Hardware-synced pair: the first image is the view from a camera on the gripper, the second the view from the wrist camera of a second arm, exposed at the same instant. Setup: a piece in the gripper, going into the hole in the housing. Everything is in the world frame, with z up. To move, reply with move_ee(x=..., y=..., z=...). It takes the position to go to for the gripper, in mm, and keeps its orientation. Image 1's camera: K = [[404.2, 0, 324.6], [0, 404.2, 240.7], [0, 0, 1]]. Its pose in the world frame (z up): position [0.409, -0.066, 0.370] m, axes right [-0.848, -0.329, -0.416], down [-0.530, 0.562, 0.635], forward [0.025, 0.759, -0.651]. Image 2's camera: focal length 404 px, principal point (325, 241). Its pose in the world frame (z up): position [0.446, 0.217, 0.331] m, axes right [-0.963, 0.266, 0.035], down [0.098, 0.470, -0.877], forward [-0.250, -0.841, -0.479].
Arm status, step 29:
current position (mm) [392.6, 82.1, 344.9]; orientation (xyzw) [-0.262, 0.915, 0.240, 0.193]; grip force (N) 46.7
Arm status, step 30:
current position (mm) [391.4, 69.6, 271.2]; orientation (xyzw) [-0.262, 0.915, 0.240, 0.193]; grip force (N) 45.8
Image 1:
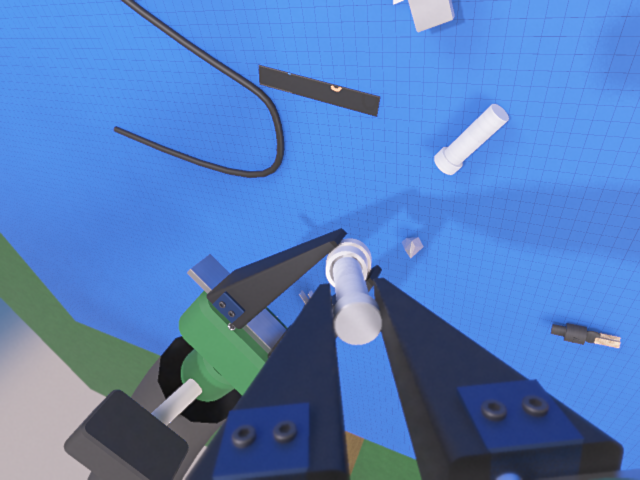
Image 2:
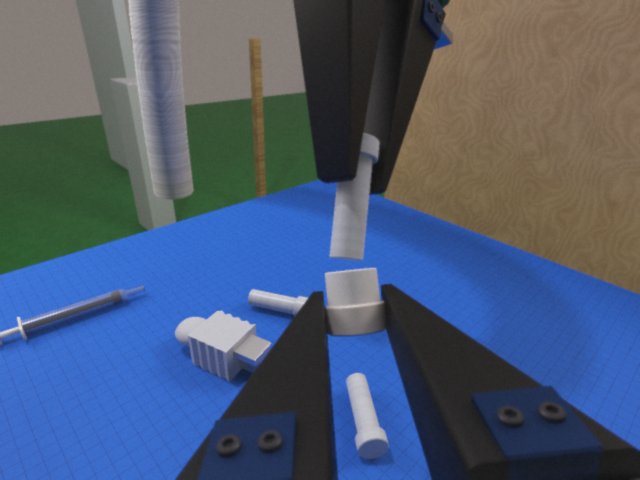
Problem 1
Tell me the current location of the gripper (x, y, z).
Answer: [391.4, 69.6, 271.2]
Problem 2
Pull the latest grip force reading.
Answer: 45.8 N
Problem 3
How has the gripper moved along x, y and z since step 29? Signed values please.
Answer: [-1.2, -12.5, -73.7]
